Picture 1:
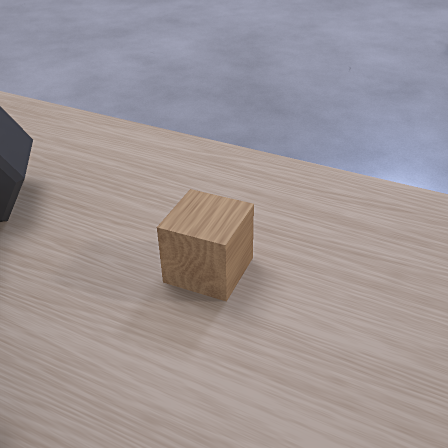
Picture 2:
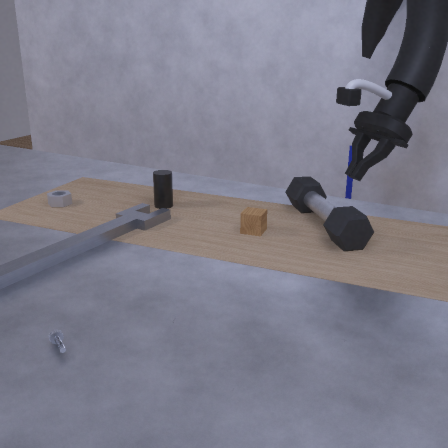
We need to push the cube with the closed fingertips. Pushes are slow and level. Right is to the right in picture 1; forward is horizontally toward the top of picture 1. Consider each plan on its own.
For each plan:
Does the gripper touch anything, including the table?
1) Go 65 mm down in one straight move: Yes.
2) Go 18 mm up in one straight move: No.
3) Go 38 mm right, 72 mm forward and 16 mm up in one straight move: No.
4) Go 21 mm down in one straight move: No.
